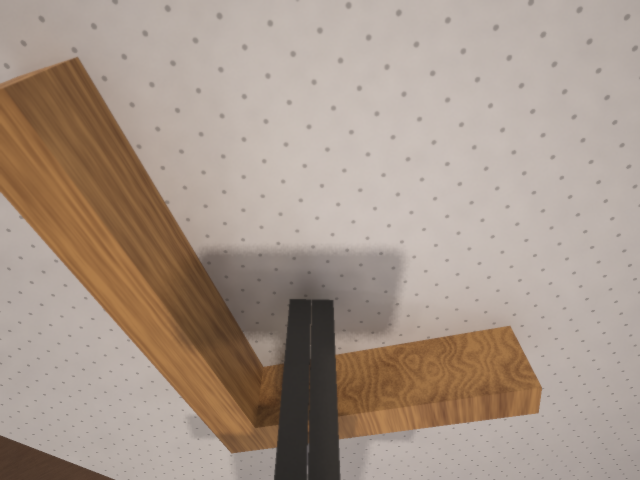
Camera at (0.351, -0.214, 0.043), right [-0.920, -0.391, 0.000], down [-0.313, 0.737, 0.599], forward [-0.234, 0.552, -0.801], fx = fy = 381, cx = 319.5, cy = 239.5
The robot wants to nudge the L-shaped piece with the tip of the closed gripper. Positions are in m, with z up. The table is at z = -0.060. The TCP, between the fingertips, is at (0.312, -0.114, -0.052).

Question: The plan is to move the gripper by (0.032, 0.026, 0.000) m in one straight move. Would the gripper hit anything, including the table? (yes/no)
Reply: yes

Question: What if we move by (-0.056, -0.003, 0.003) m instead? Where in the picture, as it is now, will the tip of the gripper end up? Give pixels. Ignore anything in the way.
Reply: (444, 358)
